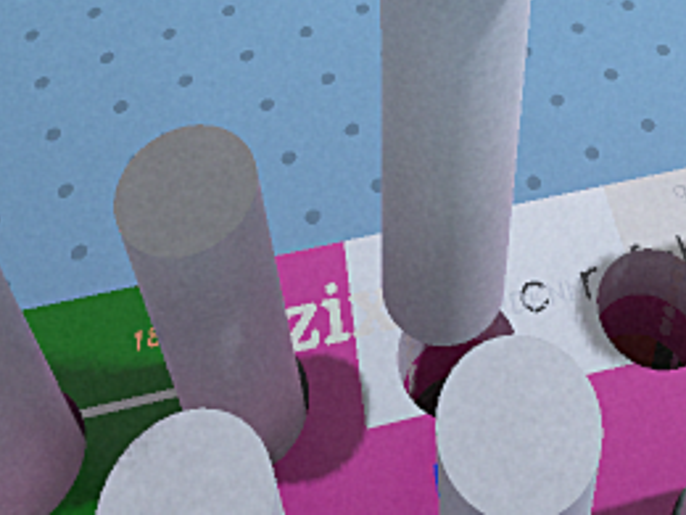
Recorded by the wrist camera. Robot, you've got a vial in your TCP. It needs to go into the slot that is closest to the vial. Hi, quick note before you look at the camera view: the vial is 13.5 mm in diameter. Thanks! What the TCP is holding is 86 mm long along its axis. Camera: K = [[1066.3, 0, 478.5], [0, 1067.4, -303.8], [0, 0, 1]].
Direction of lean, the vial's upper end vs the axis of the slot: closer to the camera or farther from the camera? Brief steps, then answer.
Leading end at (443,288)
30 mm back along its center line: (451,102)
If it were straight, that would be at (438,128)
The difference has a component of 25.9 px farther from the camera
At about 9.41 px/mm, that's 25.9 / 9.41 = 2.8 mm
Its upper end leans asin(2.8 / 30) = 5° that way, so its leading end points closer to the camera
Final answer: Farther

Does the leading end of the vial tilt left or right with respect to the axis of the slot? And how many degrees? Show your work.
Leading end at (443,288)
30 mm back along its center line: (451,102)
If it were straight, that would be at (438,128)
The difference has a component of 13.7 px right
At about 10.53 px/mm, that's 13.7 / 10.53 = 1.3 mm
Its upper end leans asin(1.3 / 30) = 2° that way, so its leading end points left
Final answer: 2° left

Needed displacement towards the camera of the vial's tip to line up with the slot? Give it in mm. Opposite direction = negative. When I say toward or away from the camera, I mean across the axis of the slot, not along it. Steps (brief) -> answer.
Leading end at (443,288), slot at (458,353)
Gap along the axis ≈ 24.1 mm
Pushed straight in, it lands at (446,386)
Its miss has a component of 32.4 px closer to the camera
Scale that way ≈ 8.76 px/mm
Offset = 32.4 / 8.76 = 3.7 mm
Final answer: -3.7

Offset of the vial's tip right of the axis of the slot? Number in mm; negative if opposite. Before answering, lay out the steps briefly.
Leading end at (443,288), slot at (458,353)
Gap along the axis ≈ 24.1 mm
Pushed straight in, it lands at (446,386)
Its miss has a component of 12.7 px left
Scale that way ≈ 8.04 px/mm
Offset = 12.7 / 8.04 = 1.6 mm
Final answer: -1.6
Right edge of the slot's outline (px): (518,351)
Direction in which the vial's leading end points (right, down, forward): [-0.04, 0.87, 0.49]
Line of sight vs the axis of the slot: 23°
